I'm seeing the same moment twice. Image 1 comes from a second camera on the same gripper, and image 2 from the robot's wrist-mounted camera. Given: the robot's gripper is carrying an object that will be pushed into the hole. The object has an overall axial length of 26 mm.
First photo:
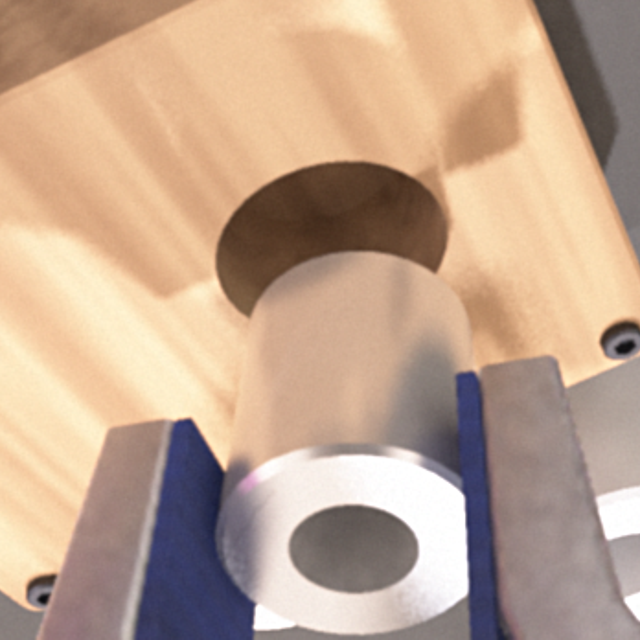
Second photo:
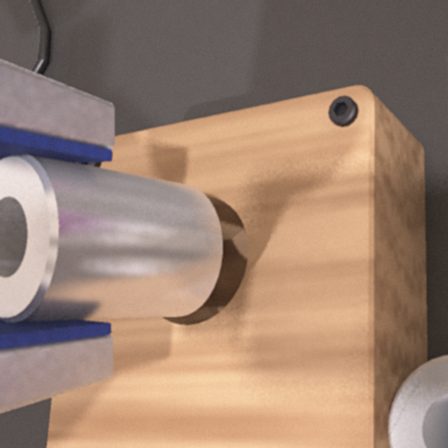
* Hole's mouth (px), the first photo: (333, 253)
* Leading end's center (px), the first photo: (360, 341)
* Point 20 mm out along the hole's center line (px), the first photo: (366, 401)
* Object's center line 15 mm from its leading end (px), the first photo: (356, 453)
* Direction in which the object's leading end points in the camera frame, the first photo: [0.00, -0.48, 0.88]
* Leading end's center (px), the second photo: (177, 250)
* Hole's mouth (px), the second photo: (193, 259)
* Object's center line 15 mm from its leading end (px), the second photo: (87, 243)
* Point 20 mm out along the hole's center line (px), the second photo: (99, 233)
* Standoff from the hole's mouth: 9 mm
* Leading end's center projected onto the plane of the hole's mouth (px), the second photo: (213, 260)
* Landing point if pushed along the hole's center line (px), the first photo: (346, 282)
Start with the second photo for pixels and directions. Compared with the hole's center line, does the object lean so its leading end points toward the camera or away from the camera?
Toward
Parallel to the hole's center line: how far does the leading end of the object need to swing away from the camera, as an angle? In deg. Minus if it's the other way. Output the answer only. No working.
8
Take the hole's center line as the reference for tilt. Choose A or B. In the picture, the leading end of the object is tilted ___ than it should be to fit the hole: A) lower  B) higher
B
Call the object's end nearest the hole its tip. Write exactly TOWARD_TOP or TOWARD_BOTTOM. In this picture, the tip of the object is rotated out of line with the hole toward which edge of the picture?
TOWARD_TOP
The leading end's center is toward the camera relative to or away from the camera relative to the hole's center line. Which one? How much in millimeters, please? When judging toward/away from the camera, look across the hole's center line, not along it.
5 mm toward
